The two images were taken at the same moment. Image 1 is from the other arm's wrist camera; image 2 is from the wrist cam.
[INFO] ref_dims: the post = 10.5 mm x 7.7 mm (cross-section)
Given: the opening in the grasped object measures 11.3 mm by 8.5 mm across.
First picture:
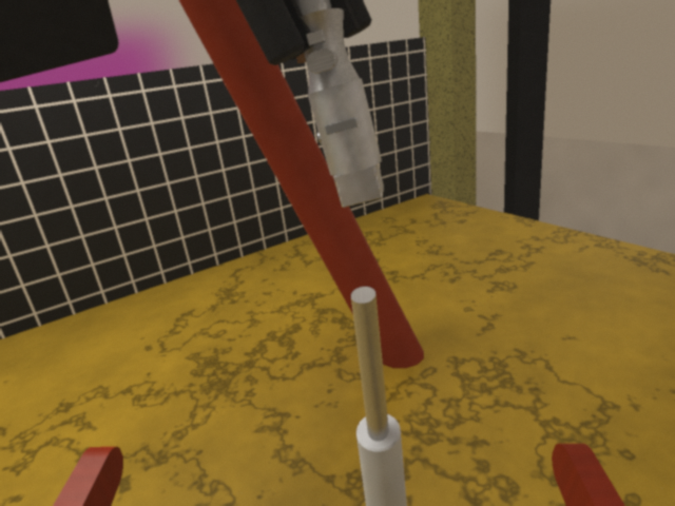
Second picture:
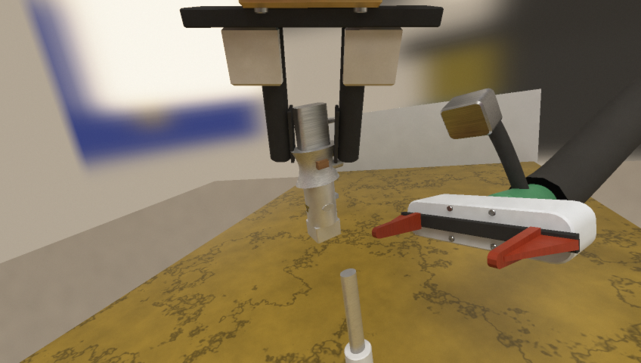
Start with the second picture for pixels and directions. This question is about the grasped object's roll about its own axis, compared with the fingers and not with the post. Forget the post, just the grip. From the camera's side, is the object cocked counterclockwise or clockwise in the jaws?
counterclockwise

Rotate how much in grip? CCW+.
-31°

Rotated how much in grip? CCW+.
+31°

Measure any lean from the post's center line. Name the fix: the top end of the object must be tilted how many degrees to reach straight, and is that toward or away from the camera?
10 degrees away from the camera

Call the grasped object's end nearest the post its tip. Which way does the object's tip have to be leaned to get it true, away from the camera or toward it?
Toward

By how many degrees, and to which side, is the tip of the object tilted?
2° to the left

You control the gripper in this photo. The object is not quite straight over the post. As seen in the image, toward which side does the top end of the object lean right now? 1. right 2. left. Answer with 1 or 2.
1

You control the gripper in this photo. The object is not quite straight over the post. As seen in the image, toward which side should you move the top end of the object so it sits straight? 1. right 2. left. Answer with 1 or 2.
2

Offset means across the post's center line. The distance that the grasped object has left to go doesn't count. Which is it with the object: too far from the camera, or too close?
Too close to the camera, 3.1 mm.

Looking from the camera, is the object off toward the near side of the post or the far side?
Near side

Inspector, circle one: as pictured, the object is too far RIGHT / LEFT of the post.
Left
